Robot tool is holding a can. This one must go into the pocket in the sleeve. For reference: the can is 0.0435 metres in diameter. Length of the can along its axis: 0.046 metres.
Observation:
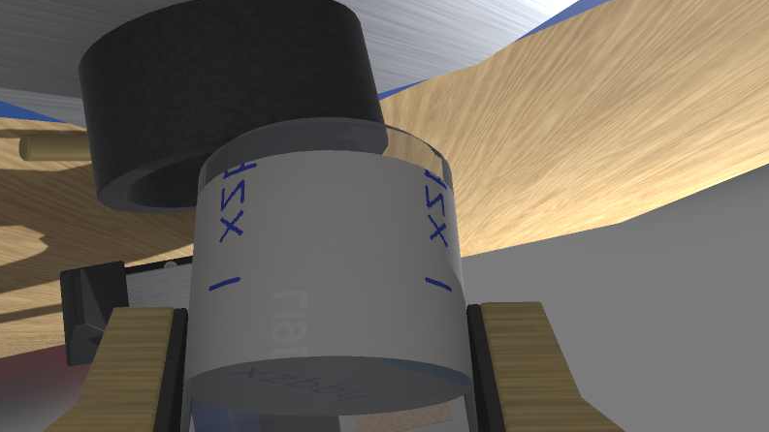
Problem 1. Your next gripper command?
Swing the can's back end 11° right and 15° to the far side, pivoting on its leading end. Shift the can 14 mm left and 17 mm to the far side. Then guide it straight in.
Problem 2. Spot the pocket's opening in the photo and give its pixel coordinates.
(247, 176)
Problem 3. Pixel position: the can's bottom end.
(325, 175)
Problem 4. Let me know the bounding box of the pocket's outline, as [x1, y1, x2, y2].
[124, 137, 363, 207]
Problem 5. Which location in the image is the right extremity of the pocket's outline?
(363, 152)
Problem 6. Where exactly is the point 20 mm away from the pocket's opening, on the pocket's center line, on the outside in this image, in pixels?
(266, 276)
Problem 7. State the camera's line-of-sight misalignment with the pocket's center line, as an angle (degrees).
77
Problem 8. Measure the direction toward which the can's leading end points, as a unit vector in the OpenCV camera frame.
[-0.01, -0.88, 0.48]
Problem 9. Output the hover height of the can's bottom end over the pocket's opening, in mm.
6
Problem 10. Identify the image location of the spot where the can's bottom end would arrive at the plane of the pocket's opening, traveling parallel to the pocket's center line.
(317, 140)
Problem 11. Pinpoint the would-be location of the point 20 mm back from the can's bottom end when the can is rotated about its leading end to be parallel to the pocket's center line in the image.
(350, 288)
